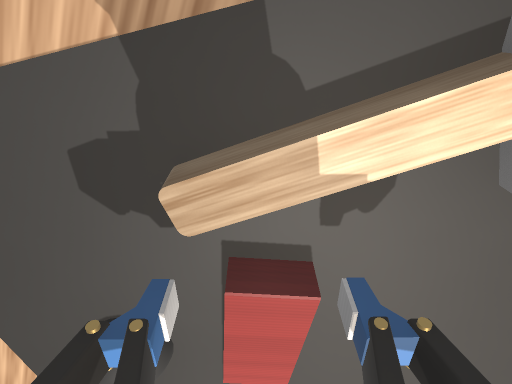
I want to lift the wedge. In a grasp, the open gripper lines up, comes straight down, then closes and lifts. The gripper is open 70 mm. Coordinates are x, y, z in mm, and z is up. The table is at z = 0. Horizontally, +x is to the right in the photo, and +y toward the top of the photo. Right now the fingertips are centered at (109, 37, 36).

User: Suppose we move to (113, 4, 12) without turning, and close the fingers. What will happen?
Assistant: It's held firmly, and lifts cleanly.
